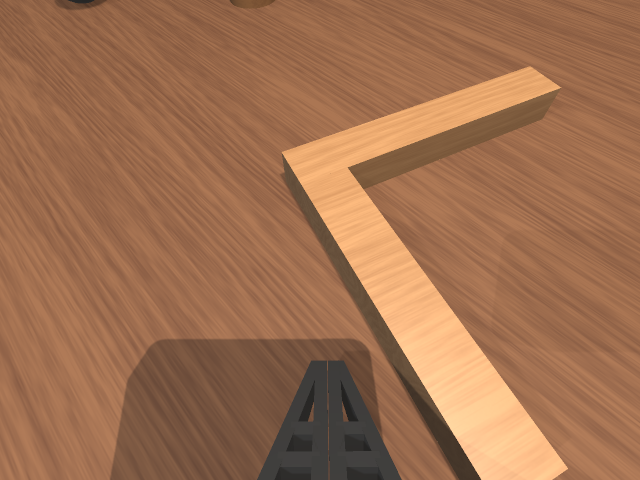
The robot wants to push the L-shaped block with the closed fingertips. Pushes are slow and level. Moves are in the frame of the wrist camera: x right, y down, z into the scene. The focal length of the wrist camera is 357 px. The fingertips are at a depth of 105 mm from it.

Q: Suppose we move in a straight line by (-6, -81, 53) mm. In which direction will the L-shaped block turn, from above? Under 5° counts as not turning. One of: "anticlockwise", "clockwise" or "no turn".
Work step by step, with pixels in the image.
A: The push goes from (327, 365) to (311, 140).
In the image, it goes mostly up.
The center of mass is at (415, 198). Projected to the push's height, it's at (417, 191).
The push's line passes left of the center of mass.
Pushing up, left of the center of mass, turns it clockwise.
Answer: clockwise
